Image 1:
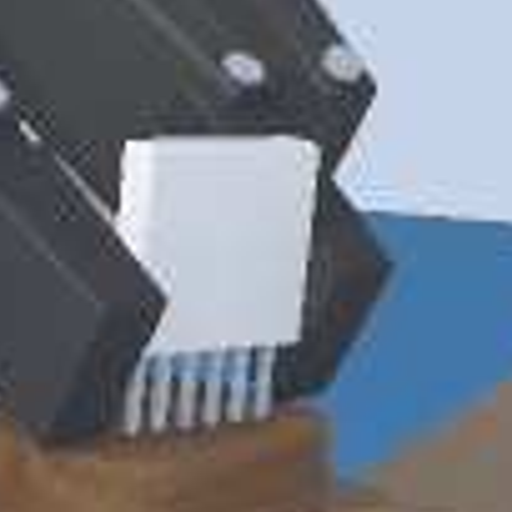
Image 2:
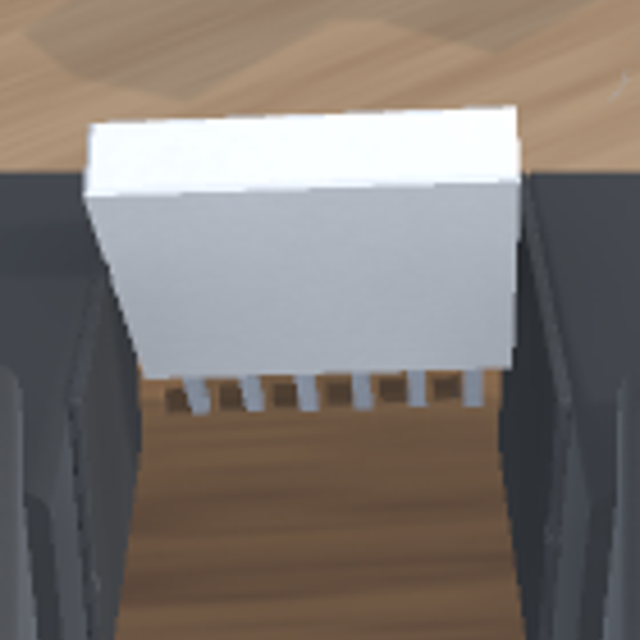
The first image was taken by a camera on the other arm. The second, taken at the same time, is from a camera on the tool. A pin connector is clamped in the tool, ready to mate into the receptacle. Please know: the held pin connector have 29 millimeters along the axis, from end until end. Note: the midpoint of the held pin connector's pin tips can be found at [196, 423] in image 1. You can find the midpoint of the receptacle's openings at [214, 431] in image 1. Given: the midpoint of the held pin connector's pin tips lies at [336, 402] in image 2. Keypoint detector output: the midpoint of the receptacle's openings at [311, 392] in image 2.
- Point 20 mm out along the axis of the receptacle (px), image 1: [214, 240]
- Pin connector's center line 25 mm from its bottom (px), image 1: [220, 184]
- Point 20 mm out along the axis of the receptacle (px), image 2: [310, 254]
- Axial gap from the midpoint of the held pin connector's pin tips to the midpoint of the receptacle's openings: 0.8 mm
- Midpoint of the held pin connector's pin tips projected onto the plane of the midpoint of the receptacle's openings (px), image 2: [336, 407]
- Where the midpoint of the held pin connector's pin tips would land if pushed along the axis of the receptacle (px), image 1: [196, 431]
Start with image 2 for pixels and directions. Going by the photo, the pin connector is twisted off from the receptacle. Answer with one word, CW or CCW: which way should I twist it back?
CCW
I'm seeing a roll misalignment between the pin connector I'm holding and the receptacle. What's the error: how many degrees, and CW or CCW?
3° CW
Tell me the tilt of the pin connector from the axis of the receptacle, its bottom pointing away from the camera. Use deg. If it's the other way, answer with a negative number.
-4
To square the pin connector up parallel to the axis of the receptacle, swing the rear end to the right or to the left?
Right
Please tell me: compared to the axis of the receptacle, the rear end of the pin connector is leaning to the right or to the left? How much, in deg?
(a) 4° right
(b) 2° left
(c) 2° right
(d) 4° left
d
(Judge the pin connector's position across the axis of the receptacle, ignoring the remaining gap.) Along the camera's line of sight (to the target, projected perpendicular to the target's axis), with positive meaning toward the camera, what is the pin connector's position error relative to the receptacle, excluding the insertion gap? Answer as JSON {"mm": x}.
{"mm": 1.0}
